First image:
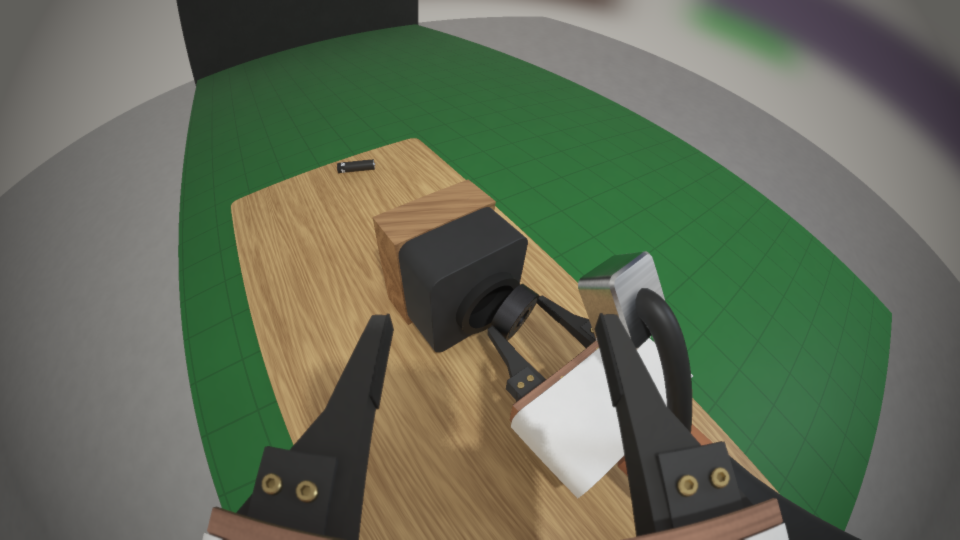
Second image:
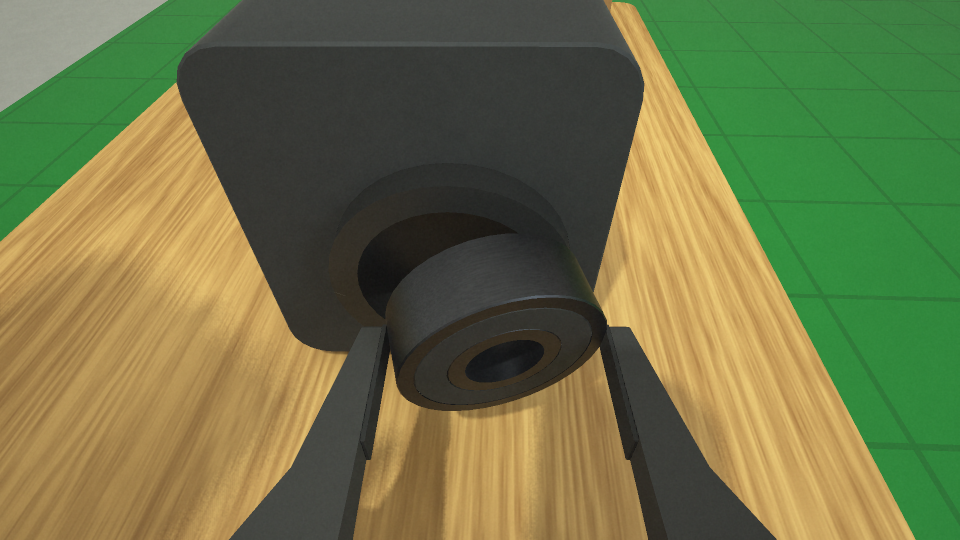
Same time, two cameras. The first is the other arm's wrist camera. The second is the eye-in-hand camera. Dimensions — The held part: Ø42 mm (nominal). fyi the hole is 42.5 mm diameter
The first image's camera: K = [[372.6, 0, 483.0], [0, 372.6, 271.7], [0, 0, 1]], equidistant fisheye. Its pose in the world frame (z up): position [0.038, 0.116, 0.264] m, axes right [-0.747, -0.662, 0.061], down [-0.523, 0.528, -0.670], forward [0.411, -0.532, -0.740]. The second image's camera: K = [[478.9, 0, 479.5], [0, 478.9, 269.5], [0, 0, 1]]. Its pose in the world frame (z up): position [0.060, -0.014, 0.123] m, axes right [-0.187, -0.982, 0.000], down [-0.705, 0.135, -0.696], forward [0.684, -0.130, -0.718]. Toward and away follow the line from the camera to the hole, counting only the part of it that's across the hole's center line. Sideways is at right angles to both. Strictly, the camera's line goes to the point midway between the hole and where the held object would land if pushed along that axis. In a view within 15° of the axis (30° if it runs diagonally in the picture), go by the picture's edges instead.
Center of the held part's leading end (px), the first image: [507, 307]
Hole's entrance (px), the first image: [492, 307]
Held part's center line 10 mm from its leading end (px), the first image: [518, 315]
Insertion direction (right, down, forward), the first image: [-0.61, -0.61, 0.50]
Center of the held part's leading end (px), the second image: [485, 302]
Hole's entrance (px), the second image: [452, 285]
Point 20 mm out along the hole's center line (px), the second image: [447, 359]
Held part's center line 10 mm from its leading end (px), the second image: [498, 343]
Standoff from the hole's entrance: 8.0 mm
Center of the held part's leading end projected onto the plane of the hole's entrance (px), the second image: [485, 275]
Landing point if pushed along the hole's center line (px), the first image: [500, 300]
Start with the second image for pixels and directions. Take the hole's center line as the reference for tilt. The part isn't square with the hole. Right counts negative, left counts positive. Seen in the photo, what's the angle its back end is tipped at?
-15°
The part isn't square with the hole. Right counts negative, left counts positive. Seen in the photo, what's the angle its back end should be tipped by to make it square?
15°
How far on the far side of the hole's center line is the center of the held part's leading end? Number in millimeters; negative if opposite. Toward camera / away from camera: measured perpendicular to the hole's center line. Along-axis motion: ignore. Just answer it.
-3.6
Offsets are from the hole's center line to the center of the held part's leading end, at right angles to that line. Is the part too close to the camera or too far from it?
Too close
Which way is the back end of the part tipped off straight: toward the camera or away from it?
The back end is tipped away from the camera.
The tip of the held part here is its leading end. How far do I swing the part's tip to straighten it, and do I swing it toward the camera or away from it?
6°, away from the camera
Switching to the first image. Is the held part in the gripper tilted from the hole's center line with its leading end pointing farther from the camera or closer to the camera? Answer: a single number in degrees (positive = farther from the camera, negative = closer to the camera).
-13
